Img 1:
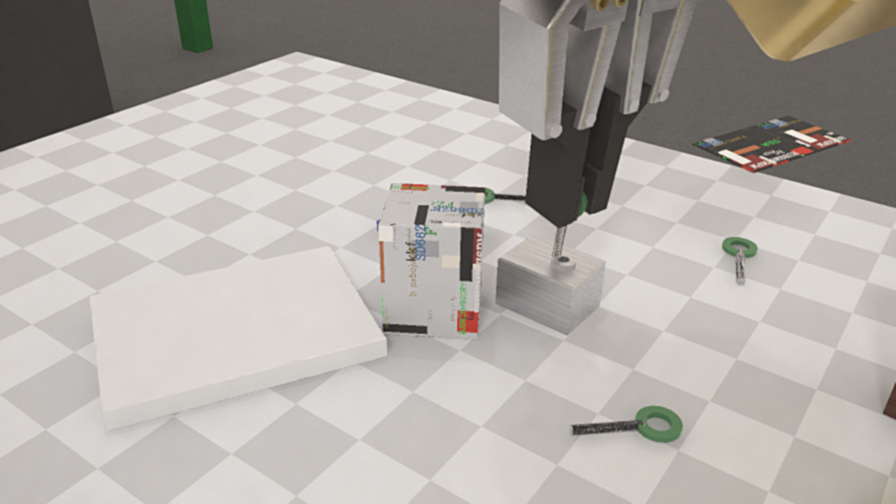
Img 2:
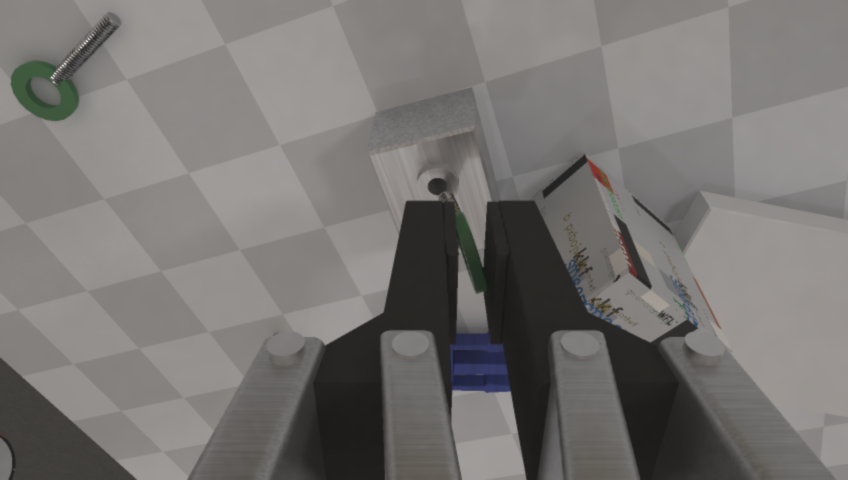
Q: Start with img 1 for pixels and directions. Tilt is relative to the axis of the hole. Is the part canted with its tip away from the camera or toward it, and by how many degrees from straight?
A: Tip away from the camera, 15°
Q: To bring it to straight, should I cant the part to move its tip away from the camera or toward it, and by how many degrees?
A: Tip toward the camera, 15°
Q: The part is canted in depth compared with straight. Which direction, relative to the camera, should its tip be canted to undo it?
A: Toward the camera
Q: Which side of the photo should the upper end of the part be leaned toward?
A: The left.
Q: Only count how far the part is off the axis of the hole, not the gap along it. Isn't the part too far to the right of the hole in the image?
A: No
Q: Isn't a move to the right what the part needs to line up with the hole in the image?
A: Yes
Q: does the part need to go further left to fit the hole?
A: no
